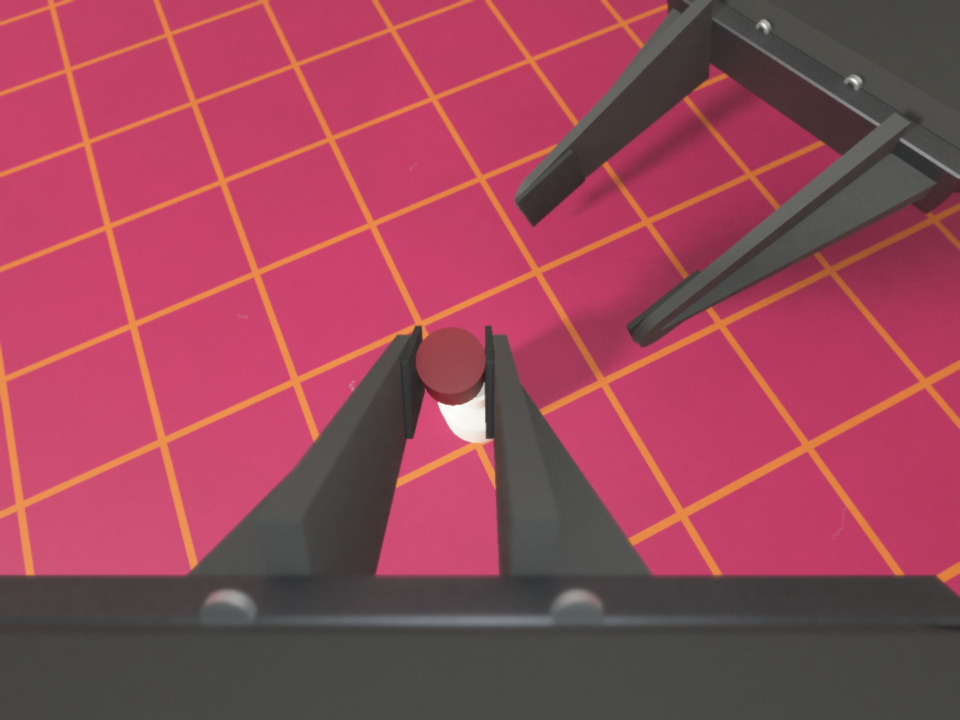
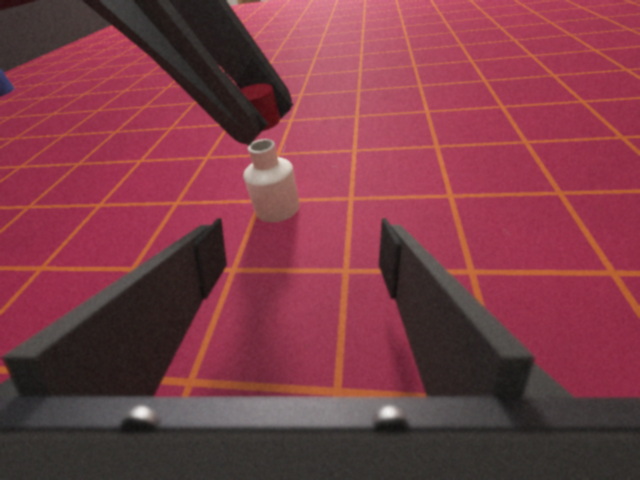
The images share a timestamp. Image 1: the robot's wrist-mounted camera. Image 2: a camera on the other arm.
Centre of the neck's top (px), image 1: [474, 380]
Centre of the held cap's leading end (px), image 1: [453, 375]
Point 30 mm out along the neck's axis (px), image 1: [468, 346]
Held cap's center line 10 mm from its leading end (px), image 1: [451, 365]
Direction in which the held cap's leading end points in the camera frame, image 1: [0.00, 0.30, 0.96]
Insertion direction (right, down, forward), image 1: [0.03, 0.32, 0.95]
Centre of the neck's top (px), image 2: [261, 145]
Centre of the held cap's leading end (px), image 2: [262, 123]
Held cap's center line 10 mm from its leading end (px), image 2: [256, 103]
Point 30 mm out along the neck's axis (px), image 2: [244, 82]
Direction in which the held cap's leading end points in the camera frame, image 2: [0.15, 0.70, 0.70]
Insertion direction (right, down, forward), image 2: [0.11, 0.71, 0.69]
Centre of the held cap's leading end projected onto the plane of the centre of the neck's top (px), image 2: [266, 140]
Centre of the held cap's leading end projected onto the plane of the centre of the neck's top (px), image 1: [456, 383]
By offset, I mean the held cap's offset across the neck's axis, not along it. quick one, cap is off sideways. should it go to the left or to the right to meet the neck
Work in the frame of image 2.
to the left
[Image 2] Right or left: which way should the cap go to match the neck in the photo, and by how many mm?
Left, 3.2 mm
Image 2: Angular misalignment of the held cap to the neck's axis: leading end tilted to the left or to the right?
Right
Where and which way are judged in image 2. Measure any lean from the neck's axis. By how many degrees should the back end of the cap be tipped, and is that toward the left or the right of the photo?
2°, toward the right.
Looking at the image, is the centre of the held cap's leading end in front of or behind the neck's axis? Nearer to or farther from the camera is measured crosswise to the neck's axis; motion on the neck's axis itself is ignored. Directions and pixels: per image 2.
Behind
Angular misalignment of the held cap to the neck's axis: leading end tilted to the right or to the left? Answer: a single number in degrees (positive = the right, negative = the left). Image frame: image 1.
-2
